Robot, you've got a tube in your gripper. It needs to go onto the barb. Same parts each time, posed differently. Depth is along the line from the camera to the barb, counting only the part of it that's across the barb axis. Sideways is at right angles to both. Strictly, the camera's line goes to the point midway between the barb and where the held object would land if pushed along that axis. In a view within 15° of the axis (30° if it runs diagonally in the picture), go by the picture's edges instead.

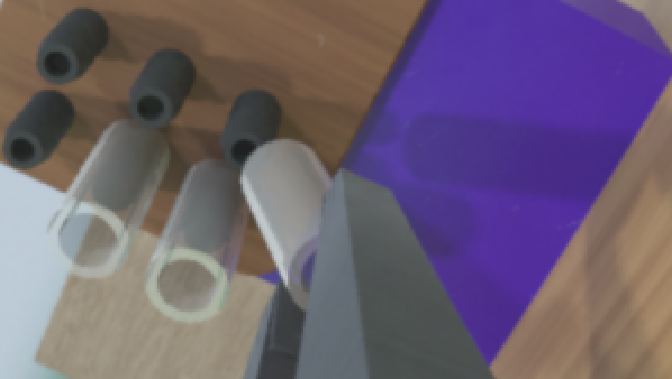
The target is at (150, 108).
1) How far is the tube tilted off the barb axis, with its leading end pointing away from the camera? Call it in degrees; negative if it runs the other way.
7
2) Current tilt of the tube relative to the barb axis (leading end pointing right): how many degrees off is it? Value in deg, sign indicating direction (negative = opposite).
-15
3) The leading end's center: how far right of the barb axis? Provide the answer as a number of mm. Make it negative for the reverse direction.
27.9
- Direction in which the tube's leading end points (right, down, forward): [-0.26, -0.35, 0.90]
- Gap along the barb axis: 2.2 mm

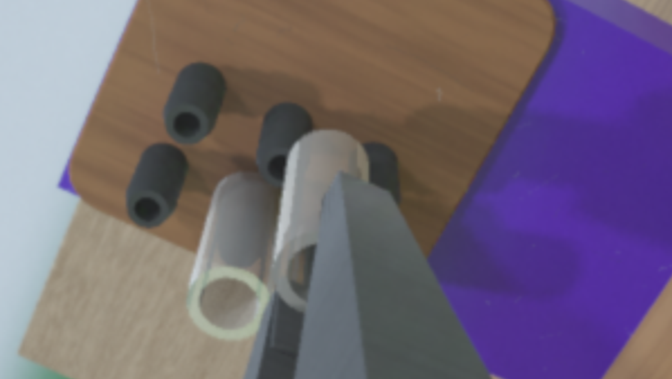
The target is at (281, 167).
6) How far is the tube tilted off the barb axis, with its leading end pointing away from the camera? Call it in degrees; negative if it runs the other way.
0
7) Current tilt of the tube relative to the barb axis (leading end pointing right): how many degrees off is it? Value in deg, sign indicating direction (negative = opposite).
0
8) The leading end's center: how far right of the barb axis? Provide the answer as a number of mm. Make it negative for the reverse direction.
8.8
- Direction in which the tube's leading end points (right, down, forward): [0.00, -0.40, 0.92]
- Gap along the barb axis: 0.1 mm

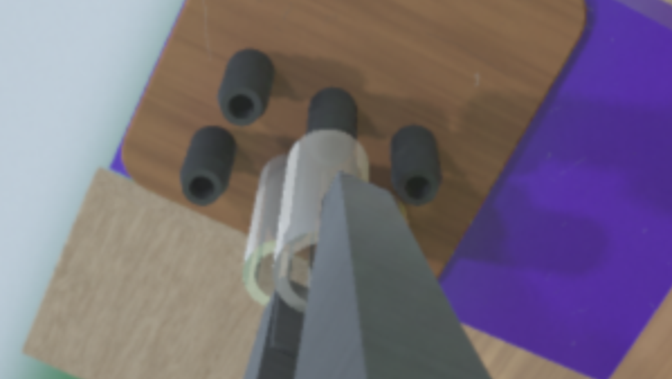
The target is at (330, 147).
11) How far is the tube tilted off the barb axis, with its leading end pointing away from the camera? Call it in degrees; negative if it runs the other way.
0
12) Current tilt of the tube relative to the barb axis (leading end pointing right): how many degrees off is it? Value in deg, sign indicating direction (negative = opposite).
0
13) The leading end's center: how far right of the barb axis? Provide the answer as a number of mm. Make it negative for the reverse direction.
-0.3
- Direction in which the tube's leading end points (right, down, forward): [0.00, -0.40, 0.92]
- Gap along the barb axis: 13.6 mm

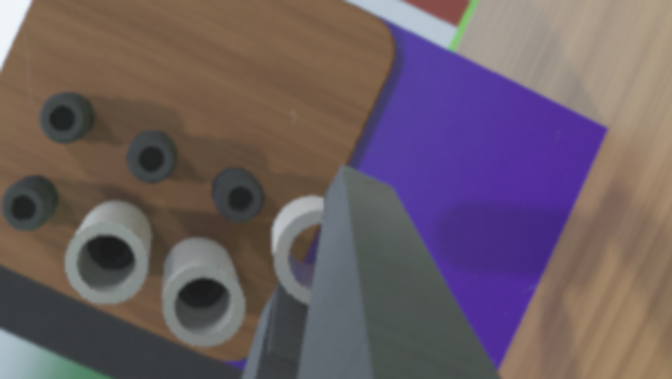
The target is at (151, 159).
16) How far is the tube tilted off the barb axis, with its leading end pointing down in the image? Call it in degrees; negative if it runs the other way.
2
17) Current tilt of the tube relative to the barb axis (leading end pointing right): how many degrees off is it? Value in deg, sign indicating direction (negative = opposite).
5
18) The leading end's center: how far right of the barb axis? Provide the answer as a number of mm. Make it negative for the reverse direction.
30.9
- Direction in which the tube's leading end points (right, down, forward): [-0.08, -0.02, 1.00]
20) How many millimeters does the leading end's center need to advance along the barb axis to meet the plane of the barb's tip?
Unclear when looking along the axis: probably 6 to 31 mm. A look from the side would help.

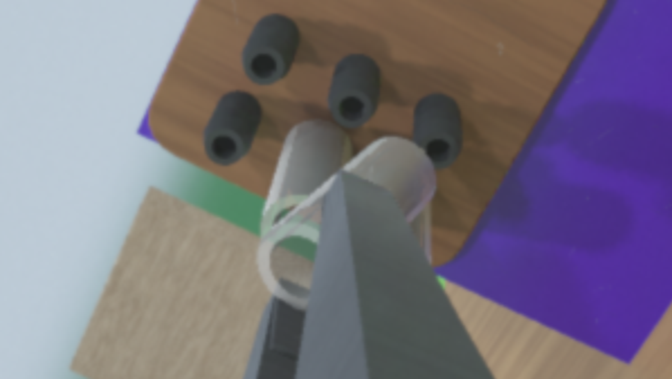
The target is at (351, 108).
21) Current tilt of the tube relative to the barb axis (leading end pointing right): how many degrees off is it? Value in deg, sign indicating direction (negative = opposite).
20
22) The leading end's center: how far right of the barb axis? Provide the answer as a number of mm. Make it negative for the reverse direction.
10.4
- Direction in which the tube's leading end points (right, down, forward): [0.39, -0.33, 0.86]
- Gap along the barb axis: 20.5 mm

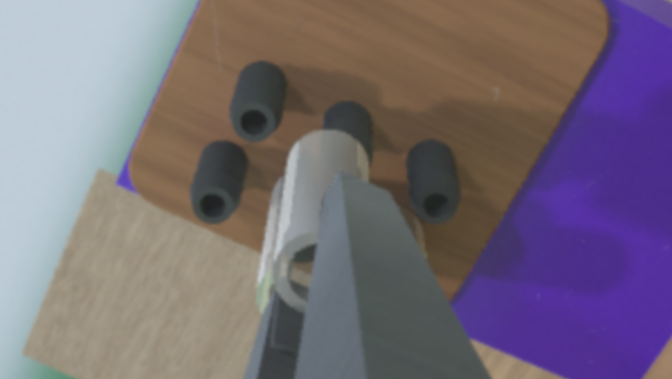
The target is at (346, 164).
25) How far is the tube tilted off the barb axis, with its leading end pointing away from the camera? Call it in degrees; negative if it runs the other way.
0
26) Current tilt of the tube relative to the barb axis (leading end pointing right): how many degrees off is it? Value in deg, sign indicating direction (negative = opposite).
0
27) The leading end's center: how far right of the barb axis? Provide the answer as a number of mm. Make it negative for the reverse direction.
-3.5
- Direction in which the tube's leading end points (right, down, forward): [0.00, -0.40, 0.92]
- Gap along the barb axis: 4.8 mm

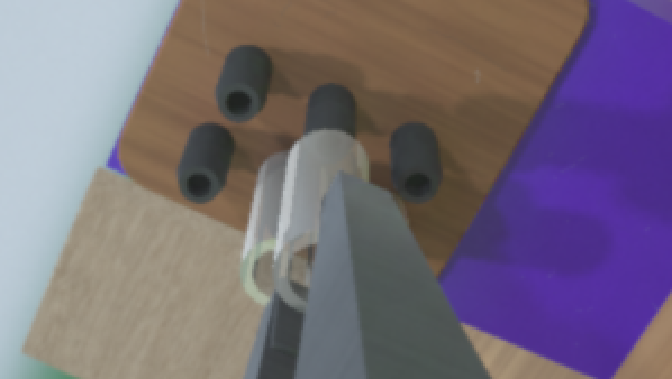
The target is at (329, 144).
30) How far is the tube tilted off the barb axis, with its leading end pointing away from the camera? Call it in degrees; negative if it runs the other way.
0
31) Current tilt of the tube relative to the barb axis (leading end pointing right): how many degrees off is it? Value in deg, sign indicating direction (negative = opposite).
0
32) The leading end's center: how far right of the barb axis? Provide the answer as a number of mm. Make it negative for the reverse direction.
0.0
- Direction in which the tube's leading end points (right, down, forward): [0.00, -0.40, 0.92]
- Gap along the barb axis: 10.8 mm

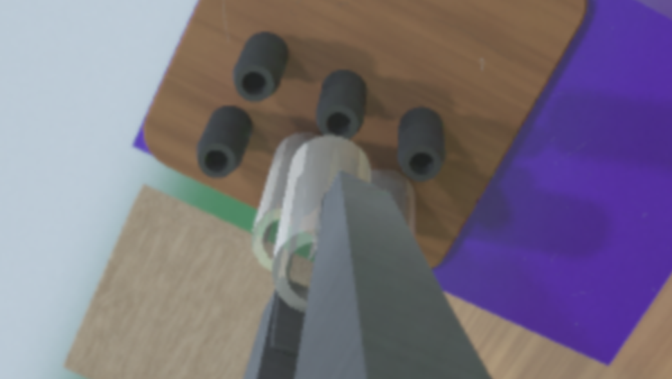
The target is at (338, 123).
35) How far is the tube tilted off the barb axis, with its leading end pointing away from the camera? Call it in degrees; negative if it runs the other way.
1
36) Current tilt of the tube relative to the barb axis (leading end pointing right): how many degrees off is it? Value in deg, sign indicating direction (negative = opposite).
-1
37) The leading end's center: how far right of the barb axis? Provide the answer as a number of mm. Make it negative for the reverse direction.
0.0
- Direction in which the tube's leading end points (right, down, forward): [0.01, -0.36, 0.93]
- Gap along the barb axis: 27.1 mm
